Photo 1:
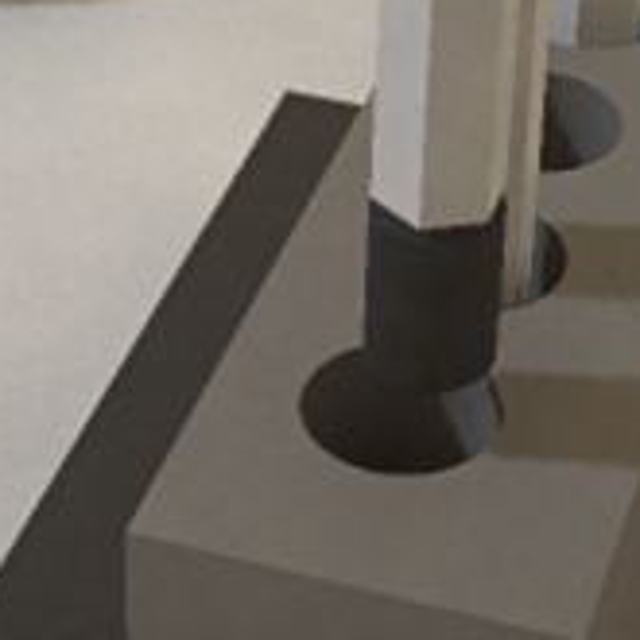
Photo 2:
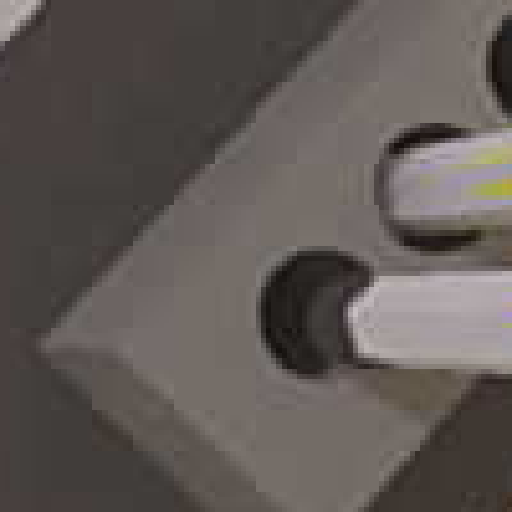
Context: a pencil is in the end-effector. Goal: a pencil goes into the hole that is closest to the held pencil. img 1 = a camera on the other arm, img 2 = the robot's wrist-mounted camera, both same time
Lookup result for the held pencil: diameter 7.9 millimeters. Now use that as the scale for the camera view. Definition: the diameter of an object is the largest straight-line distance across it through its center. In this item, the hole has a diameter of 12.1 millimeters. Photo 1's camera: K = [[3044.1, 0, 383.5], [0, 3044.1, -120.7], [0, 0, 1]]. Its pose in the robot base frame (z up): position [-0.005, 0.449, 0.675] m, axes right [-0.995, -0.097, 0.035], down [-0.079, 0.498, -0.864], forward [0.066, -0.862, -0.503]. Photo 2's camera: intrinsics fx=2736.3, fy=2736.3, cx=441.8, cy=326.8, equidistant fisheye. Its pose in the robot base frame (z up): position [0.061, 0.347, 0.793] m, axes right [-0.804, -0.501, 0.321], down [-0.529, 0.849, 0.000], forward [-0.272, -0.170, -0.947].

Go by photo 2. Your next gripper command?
It's lined up and straight, so push it straight in.
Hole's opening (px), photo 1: (401, 407)
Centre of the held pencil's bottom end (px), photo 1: (428, 362)
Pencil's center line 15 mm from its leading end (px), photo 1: (440, 152)
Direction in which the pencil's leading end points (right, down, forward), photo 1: [-0.04, 0.86, 0.51]
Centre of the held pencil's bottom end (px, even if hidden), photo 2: (347, 321)
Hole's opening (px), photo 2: (322, 314)
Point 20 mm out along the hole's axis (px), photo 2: (389, 313)
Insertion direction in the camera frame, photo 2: [-0.32, 0.00, 0.95]
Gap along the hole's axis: 3.4 mm
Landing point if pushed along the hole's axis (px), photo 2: (336, 321)
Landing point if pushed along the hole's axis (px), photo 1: (426, 407)
